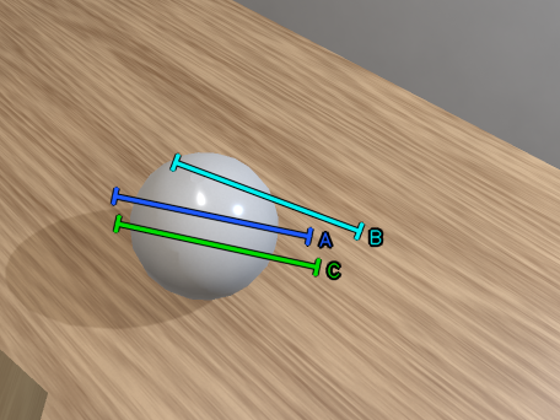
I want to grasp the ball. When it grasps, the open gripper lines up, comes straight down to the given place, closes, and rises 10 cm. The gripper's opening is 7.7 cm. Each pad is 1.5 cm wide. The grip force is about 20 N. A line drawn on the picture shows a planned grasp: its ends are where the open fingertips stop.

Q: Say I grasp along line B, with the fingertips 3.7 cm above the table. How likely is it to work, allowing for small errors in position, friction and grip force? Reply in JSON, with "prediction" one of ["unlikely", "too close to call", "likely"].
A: {"prediction": "unlikely"}
